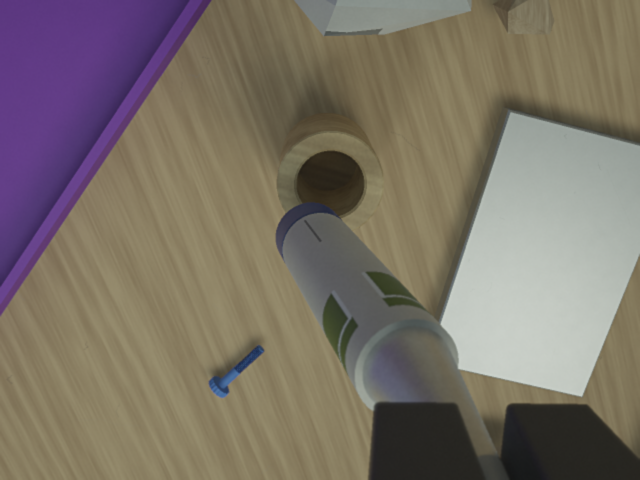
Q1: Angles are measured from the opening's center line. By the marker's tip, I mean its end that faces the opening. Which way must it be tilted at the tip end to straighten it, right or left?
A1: right
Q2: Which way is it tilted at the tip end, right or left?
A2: left
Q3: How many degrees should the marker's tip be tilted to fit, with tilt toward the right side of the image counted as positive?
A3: 12°
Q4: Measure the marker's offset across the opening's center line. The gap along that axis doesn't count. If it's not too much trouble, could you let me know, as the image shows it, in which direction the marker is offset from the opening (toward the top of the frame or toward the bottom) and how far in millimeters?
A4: Toward the bottom of the frame, 9.2 mm
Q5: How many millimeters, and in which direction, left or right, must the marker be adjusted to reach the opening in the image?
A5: 5.5 mm, right
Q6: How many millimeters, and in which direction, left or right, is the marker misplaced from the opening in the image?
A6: 5.5 mm, left
